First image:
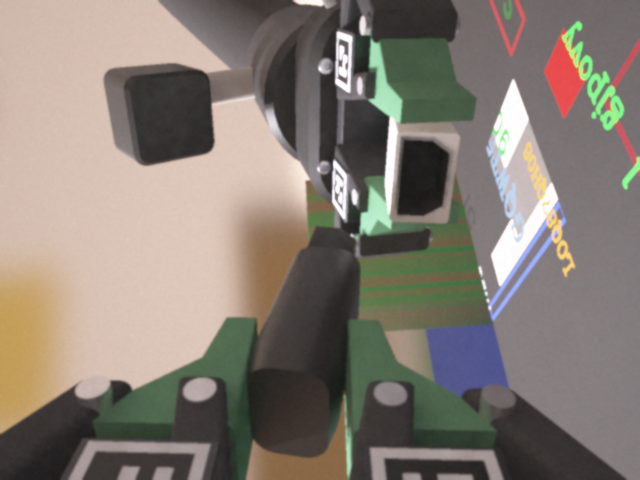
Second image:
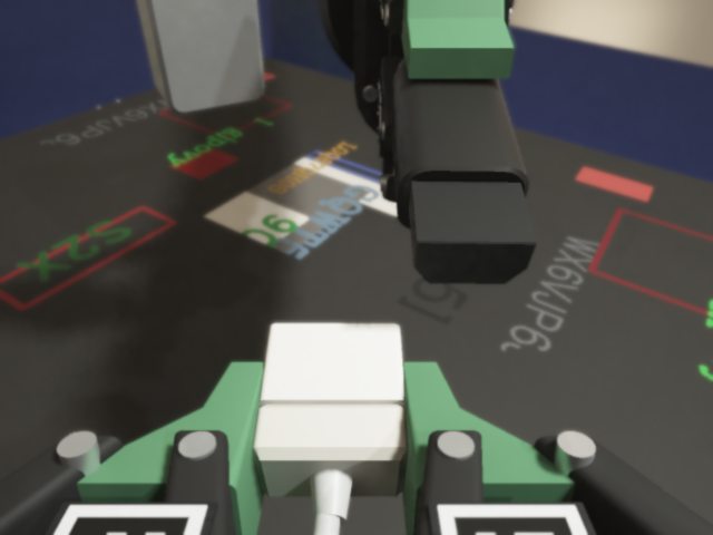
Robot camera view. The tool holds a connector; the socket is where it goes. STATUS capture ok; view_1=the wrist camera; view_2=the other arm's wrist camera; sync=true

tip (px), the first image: (335, 259)
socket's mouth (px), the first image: (423, 179)
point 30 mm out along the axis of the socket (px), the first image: (441, 237)
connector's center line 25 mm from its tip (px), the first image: (318, 316)
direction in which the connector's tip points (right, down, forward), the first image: [0.18, -0.45, 0.87]
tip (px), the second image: (471, 264)
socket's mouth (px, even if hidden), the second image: (335, 350)
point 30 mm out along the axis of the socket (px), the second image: (339, 240)
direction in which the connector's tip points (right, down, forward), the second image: [-0.01, 0.76, -0.65]
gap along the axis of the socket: 1.3 mm
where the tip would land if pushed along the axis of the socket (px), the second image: (473, 270)
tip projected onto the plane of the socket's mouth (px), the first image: (336, 256)
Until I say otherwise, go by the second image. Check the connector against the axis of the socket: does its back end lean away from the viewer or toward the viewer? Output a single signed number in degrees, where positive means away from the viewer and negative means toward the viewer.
-6
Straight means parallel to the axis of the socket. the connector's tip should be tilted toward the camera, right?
yes
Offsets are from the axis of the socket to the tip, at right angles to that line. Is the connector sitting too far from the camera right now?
No
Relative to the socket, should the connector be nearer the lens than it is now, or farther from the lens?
Farther
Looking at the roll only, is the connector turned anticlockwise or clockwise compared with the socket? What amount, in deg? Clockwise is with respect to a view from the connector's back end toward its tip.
1° anticlockwise
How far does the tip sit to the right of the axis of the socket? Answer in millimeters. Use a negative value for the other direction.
23.6
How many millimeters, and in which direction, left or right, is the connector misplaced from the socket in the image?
23.6 mm, right
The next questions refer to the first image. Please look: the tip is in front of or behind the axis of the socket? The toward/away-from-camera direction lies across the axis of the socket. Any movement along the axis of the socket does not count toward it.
behind
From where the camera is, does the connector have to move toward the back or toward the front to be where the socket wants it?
front
